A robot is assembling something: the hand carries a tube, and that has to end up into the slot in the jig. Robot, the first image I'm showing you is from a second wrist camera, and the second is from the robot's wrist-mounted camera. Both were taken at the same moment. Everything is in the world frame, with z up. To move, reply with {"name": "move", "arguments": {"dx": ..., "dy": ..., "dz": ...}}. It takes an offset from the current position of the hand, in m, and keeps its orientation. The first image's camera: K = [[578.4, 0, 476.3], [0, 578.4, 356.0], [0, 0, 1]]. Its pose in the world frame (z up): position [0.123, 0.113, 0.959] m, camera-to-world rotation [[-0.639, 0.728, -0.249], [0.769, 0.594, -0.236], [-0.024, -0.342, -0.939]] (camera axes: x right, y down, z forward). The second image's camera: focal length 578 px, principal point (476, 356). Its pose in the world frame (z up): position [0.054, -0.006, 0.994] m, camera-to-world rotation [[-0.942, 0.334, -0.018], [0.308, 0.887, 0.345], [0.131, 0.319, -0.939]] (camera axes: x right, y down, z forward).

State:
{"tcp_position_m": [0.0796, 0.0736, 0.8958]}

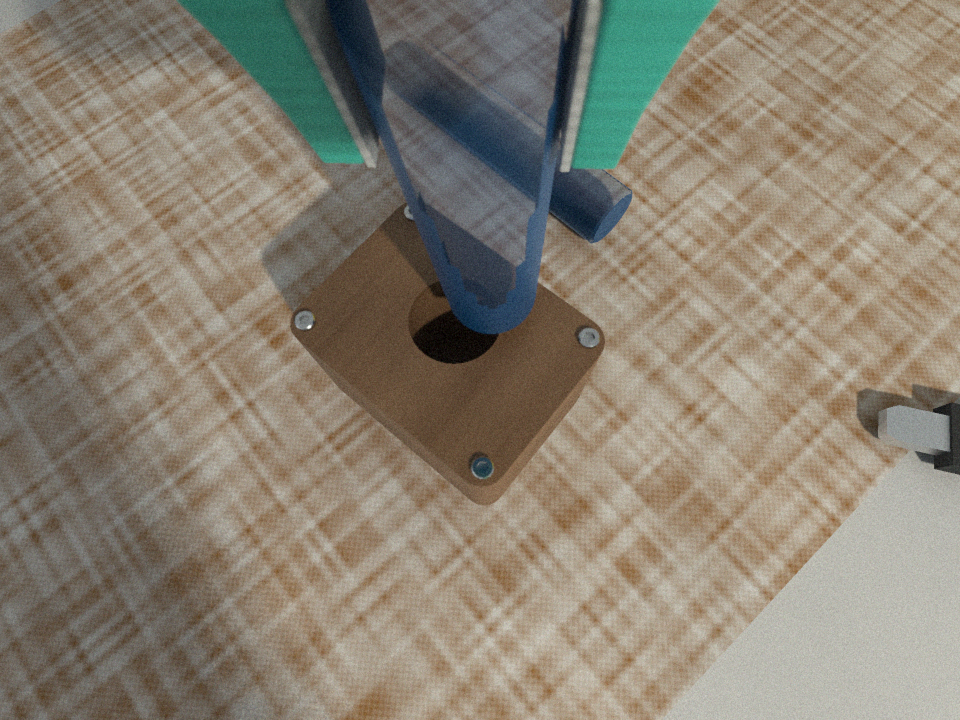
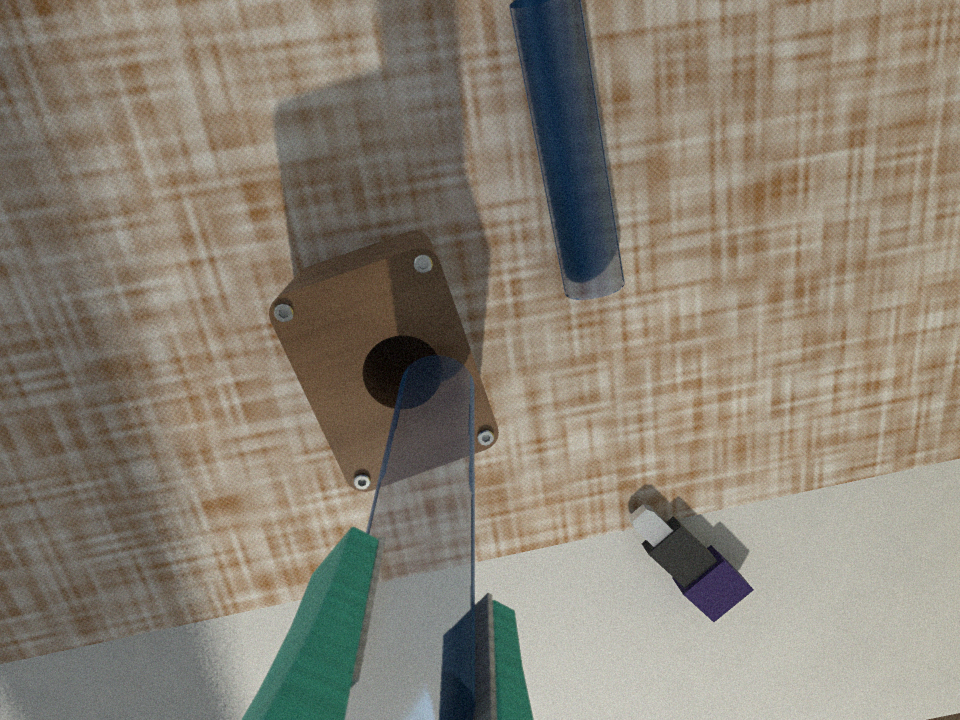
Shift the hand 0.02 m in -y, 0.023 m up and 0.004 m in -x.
{"name": "move", "arguments": {"dx": -0.0040, "dy": -0.0200, "dz": 0.0230}}
